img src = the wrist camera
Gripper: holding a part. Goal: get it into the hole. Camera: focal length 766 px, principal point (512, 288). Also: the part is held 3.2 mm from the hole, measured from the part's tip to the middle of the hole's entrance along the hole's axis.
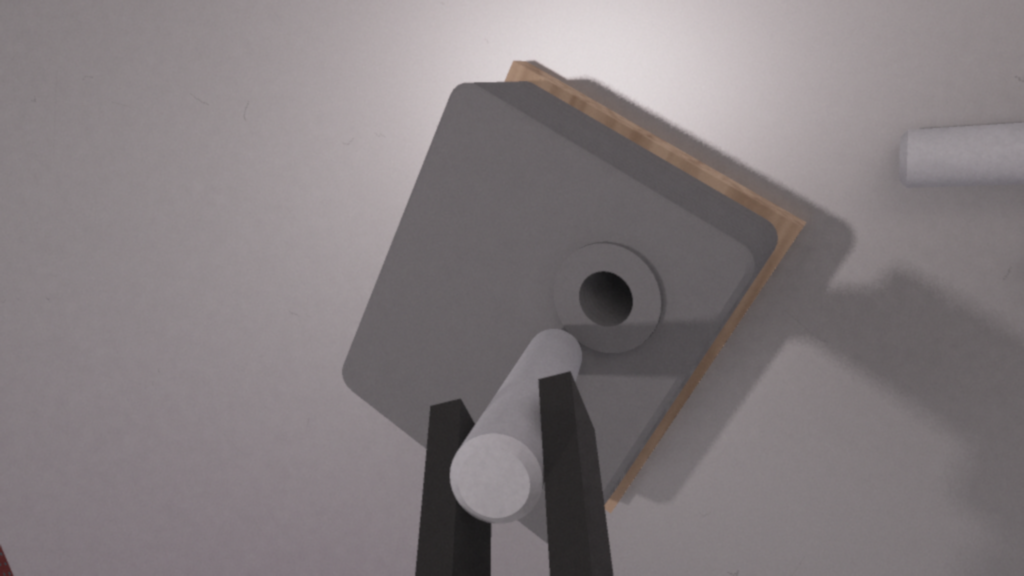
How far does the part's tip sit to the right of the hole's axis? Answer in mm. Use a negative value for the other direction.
-9
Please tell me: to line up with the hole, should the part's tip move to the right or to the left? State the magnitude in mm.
9 mm right
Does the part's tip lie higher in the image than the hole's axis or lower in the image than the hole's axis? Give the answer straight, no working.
lower
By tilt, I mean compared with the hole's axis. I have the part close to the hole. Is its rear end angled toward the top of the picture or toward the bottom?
Top
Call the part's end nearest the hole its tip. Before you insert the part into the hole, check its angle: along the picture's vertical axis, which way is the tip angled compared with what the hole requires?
Down
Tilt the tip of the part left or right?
Right
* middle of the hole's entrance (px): (605, 299)
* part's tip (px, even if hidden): (555, 354)
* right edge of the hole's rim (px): (633, 302)
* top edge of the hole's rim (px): (606, 271)
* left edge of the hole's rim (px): (578, 295)
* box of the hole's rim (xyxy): [579, 271, 632, 326]
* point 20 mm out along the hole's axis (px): (563, 329)
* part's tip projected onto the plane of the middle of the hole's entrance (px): (561, 349)
